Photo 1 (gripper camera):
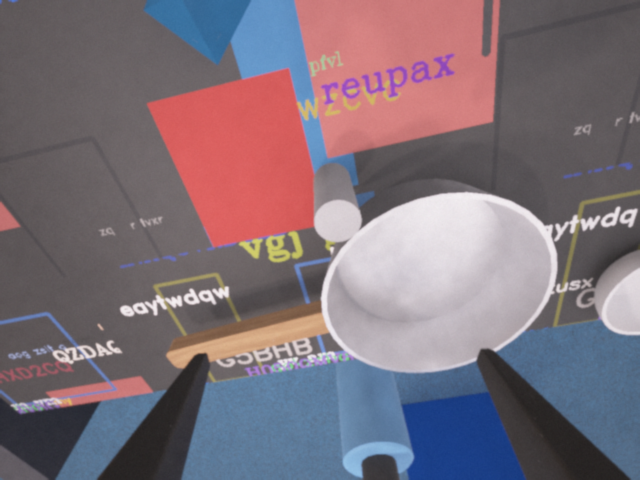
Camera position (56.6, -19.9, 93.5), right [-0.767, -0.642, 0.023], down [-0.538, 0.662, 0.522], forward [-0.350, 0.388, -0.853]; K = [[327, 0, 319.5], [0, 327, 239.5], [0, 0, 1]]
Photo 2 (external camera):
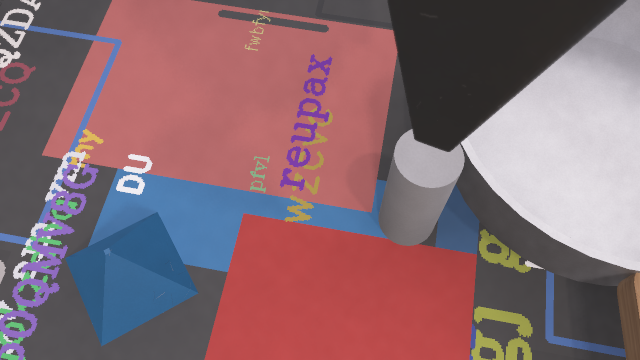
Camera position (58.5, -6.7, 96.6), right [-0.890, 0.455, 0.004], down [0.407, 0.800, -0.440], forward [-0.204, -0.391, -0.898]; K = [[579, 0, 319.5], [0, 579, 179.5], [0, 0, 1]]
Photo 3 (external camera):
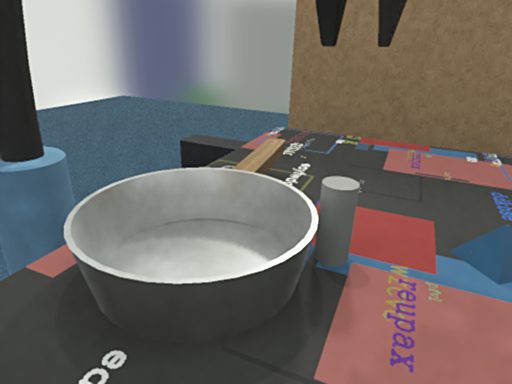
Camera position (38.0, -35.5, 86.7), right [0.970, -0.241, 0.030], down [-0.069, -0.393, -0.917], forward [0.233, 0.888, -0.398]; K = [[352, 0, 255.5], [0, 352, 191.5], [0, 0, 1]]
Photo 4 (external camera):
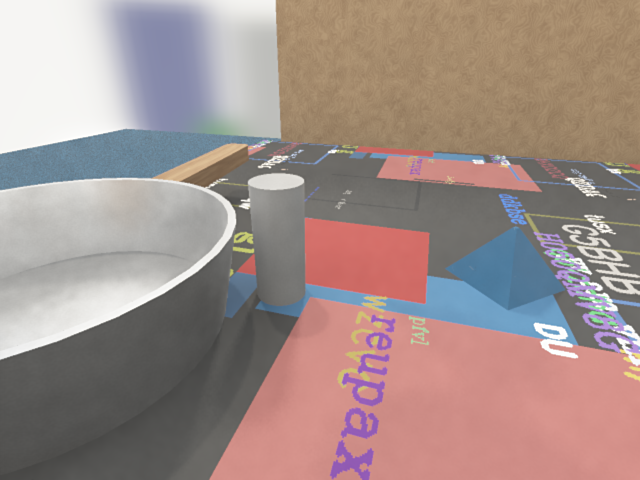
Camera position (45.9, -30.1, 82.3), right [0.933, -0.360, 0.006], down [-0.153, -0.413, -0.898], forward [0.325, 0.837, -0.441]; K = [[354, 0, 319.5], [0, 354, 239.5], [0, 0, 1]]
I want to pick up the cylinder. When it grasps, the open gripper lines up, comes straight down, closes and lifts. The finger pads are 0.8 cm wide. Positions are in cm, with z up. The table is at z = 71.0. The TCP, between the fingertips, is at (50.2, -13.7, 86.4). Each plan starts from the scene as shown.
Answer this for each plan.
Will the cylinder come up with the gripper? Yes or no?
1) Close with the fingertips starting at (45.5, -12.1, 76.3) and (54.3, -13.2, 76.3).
No
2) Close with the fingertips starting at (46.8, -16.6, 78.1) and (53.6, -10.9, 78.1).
No
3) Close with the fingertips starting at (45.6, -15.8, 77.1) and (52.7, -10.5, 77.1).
No
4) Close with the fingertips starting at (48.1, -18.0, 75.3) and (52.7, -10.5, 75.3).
Yes
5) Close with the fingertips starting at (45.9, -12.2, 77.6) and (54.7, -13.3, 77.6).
No
